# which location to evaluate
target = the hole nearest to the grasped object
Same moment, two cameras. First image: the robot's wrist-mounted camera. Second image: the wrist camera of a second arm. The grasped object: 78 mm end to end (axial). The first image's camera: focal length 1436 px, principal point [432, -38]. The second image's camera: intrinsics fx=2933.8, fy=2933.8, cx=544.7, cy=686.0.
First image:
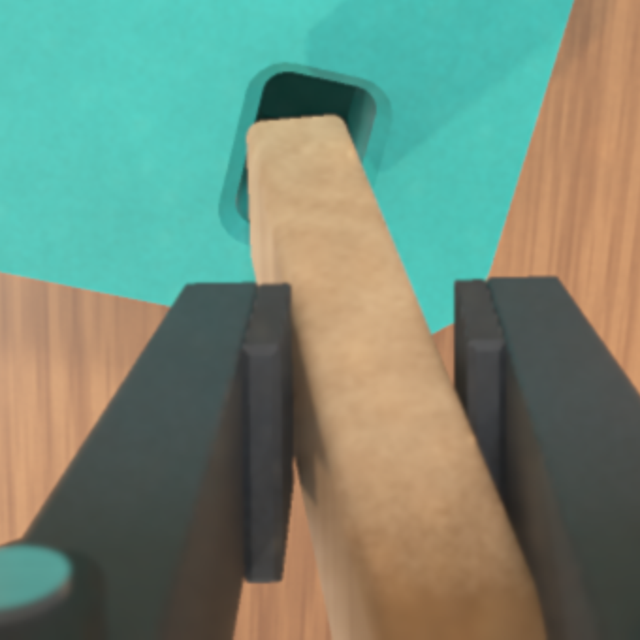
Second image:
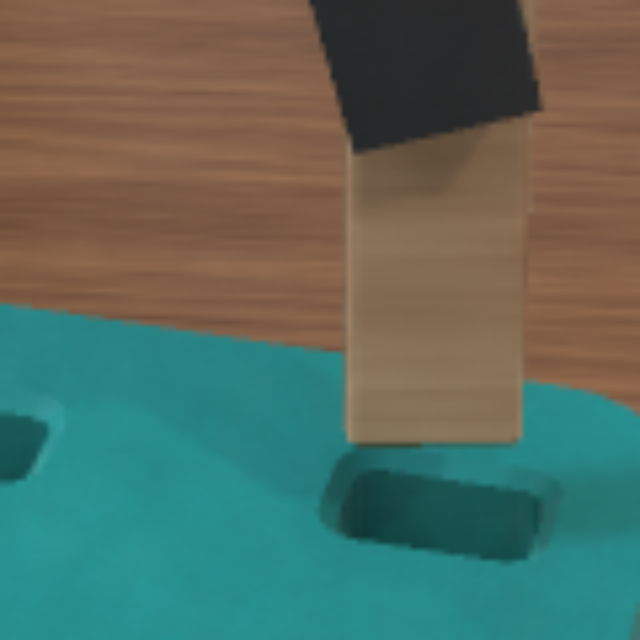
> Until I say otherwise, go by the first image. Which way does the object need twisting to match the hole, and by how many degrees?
Clockwise, 14°

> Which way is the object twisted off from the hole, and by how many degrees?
Counterclockwise, 14°

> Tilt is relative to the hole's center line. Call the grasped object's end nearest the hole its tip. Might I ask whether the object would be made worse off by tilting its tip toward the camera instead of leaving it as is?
No

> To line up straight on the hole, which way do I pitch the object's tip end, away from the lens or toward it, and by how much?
Toward the lens, 2°

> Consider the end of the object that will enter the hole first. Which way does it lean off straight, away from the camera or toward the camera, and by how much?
Away from the camera, 2°

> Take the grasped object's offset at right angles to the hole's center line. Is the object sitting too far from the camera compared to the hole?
No

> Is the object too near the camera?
Yes

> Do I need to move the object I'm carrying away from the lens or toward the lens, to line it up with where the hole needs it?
I need to move it away from the lens.

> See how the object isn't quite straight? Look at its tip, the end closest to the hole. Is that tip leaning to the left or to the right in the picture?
Left

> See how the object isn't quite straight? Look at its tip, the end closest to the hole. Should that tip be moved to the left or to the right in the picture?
Right

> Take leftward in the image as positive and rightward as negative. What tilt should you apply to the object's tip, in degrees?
-10°
